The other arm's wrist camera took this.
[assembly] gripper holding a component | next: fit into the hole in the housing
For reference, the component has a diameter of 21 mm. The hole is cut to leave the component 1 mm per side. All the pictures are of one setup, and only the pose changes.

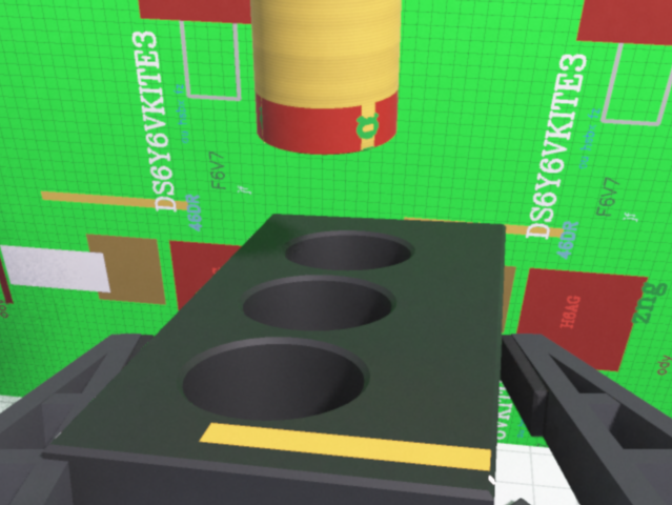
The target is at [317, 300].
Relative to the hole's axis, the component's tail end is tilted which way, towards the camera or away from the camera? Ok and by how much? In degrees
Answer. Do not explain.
towards, 9.5 deg

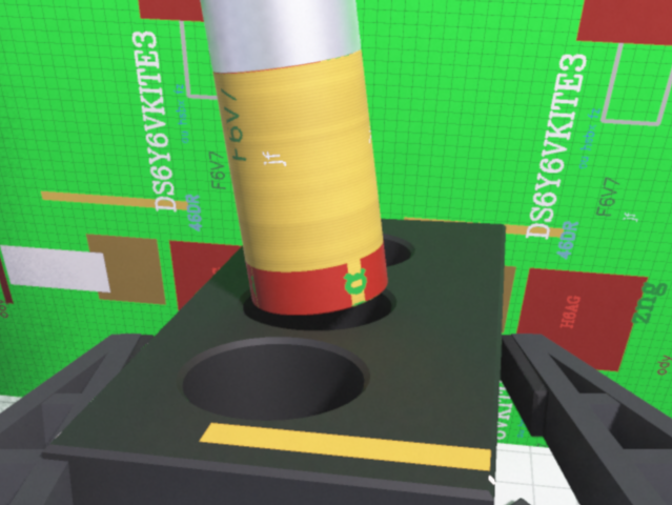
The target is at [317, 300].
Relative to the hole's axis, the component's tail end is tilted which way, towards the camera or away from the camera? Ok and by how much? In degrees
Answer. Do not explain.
away, 0.3 deg

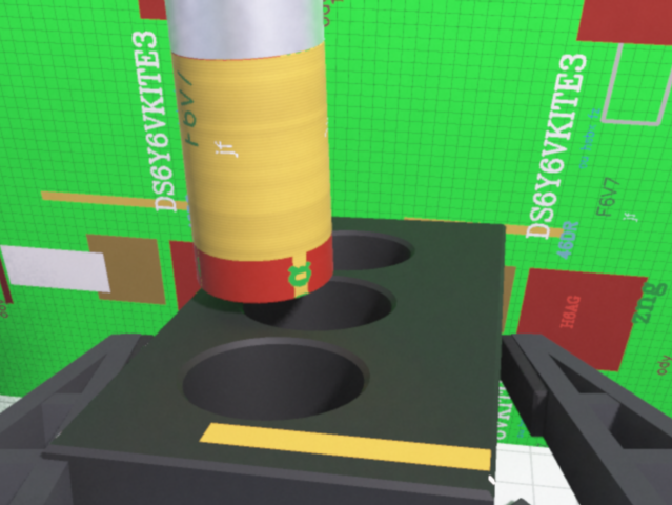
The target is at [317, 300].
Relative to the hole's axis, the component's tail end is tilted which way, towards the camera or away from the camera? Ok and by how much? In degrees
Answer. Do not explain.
towards, 5.8 deg

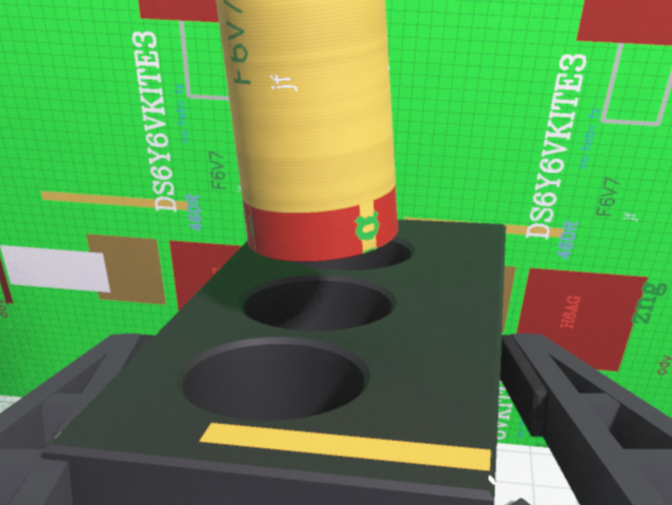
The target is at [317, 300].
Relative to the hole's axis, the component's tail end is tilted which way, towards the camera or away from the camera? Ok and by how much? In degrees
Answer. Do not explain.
towards, 3.2 deg

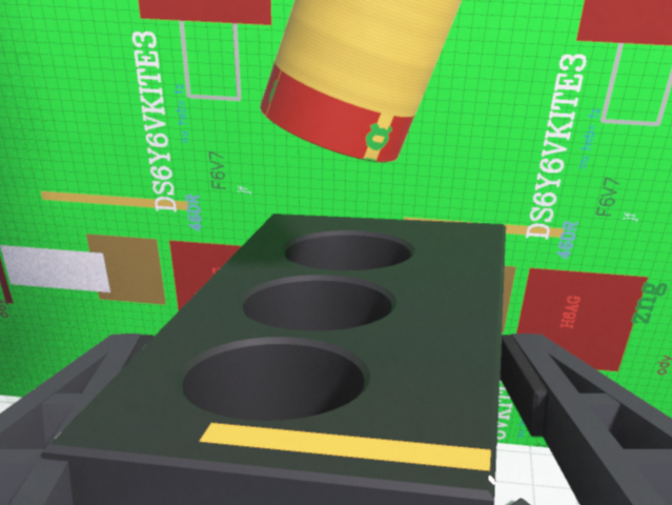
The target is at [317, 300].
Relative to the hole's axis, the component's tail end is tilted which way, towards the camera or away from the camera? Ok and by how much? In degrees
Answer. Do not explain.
towards, 3.9 deg

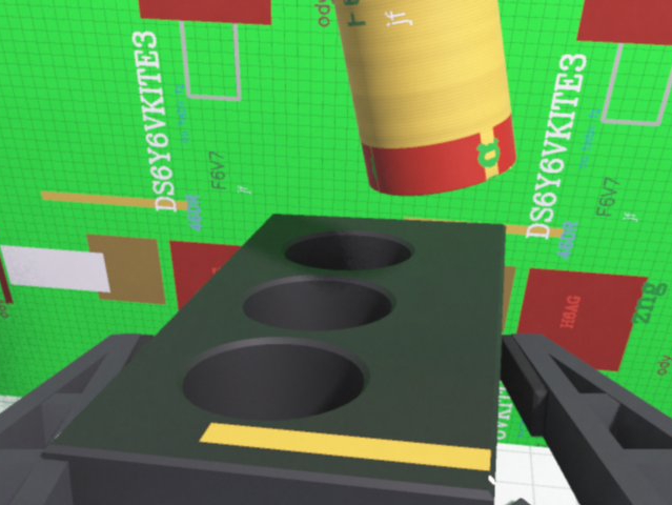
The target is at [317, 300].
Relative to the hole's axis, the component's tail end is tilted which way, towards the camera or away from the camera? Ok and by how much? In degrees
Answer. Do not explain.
towards, 3.9 deg

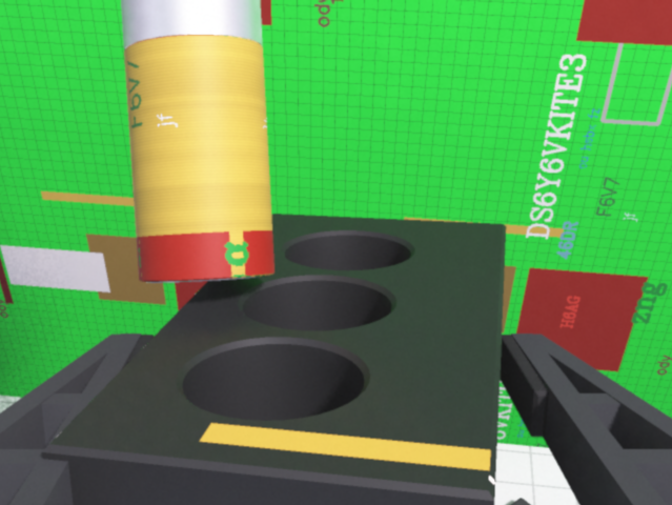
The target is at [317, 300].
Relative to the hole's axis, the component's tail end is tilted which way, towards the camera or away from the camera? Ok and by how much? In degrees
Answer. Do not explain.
away, 17.1 deg

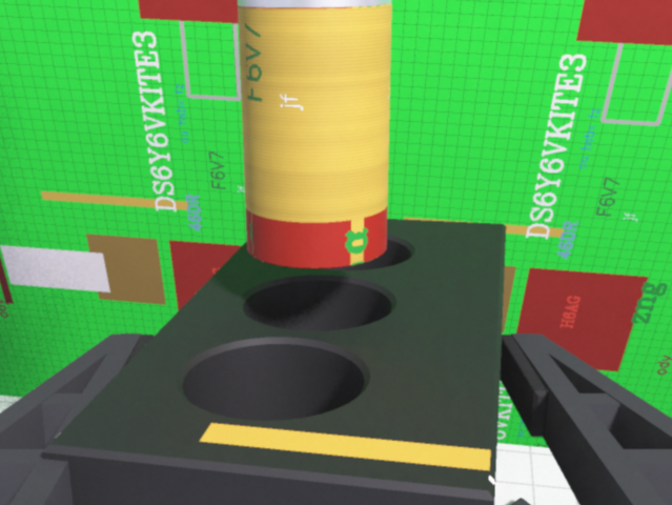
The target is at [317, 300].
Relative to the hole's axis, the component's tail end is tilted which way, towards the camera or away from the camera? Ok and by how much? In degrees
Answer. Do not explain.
0.0 deg
